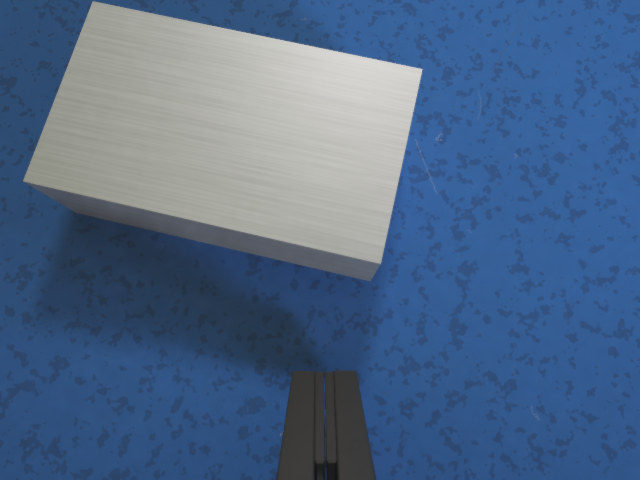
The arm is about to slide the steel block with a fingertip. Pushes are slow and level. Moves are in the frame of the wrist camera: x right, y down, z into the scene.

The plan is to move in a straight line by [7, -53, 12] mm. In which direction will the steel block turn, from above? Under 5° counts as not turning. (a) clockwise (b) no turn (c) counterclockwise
c

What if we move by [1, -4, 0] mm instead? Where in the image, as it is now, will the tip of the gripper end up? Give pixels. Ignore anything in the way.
[326, 372]

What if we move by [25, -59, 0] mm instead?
[415, 171]

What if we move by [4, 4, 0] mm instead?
[339, 400]

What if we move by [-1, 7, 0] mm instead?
[320, 410]
